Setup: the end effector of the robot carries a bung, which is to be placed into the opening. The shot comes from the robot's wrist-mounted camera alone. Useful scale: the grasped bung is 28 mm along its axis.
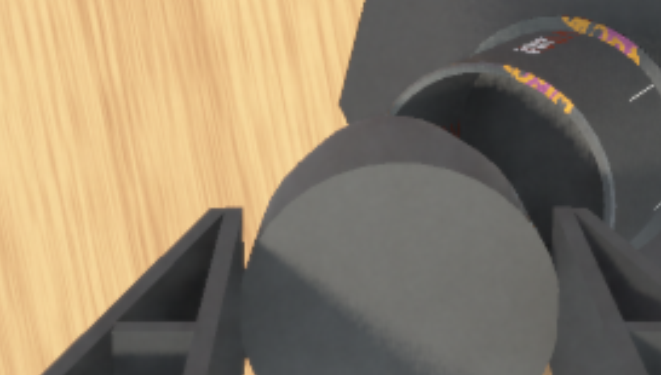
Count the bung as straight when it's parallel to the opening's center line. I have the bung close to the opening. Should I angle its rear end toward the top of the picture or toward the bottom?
Top

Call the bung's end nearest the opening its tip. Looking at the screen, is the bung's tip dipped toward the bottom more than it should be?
No

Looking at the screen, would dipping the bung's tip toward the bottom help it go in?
Yes

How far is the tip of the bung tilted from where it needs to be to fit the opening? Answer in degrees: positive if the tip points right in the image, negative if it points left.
-28.5°

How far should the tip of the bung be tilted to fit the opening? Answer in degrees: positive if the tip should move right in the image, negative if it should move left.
+28.5°

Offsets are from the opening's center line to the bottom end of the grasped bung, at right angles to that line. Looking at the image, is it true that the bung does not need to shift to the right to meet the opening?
No

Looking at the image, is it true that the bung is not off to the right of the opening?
Yes

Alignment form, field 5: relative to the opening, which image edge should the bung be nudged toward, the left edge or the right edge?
Right edge
